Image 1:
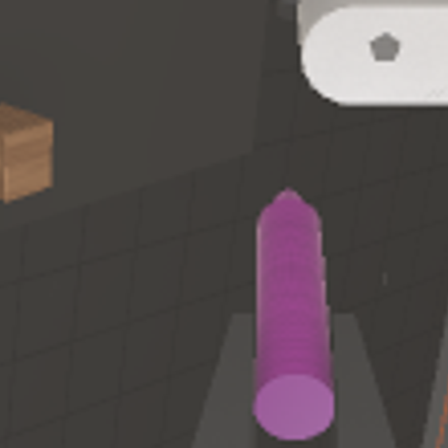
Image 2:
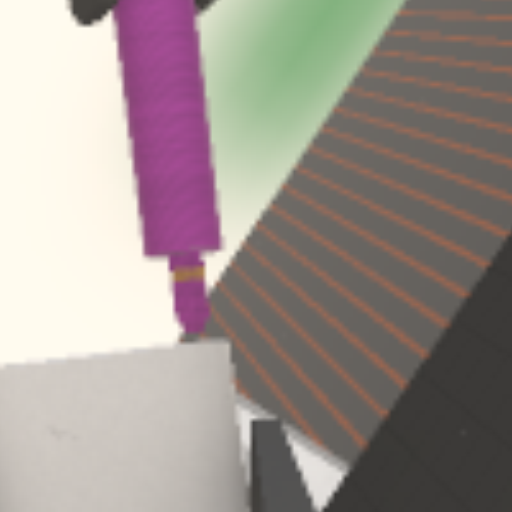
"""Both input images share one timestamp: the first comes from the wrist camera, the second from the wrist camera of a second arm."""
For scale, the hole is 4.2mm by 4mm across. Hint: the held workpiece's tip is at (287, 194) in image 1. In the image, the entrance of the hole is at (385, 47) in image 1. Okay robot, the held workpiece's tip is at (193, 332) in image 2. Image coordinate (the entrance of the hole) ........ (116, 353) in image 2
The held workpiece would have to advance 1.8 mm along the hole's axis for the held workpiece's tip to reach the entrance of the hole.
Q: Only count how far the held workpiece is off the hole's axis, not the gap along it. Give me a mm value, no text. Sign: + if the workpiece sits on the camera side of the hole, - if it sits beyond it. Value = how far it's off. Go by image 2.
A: -22

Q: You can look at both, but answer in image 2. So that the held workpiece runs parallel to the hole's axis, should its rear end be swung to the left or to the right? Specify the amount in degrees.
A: left, 0.6 degrees

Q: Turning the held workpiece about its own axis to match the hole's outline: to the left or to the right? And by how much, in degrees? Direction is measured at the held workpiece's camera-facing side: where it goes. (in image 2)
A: Unclear from this view: somewhere between 32.0 degrees left and 6.0 degrees right. I'd look again from closer, or from another side.

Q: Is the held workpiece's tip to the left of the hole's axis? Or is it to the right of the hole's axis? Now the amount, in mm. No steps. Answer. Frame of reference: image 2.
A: right, 8 mm
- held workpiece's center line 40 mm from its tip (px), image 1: (293, 376)
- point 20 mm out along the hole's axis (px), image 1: (399, 119)
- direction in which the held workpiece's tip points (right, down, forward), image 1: [-0.04, -0.57, 0.82]
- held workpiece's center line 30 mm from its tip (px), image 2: (158, 42)
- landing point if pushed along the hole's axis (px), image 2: (195, 350)
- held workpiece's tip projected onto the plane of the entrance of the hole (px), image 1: (287, 188)

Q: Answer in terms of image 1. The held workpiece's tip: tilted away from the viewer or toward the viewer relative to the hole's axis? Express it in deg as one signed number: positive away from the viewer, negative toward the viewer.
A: -0.5
